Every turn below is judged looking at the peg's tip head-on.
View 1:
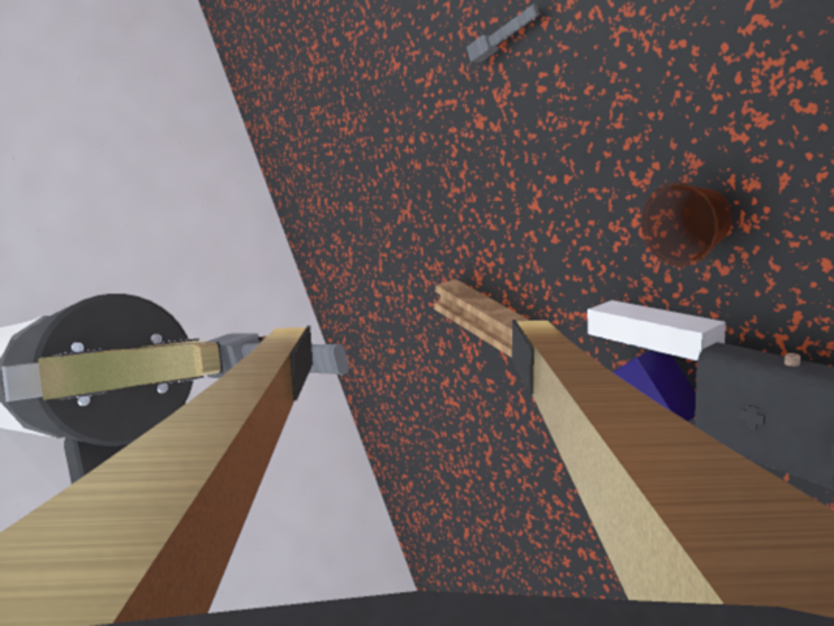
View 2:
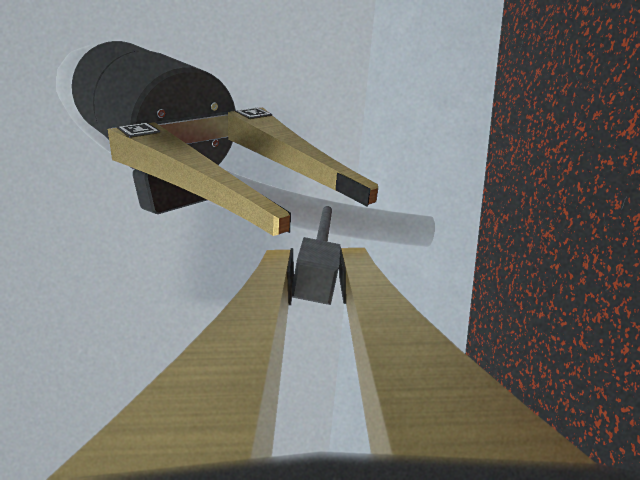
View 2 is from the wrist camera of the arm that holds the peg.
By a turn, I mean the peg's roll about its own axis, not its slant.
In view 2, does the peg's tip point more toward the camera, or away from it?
Away
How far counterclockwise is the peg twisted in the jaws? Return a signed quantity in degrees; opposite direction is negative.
12
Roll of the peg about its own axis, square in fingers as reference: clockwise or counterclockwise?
Counterclockwise
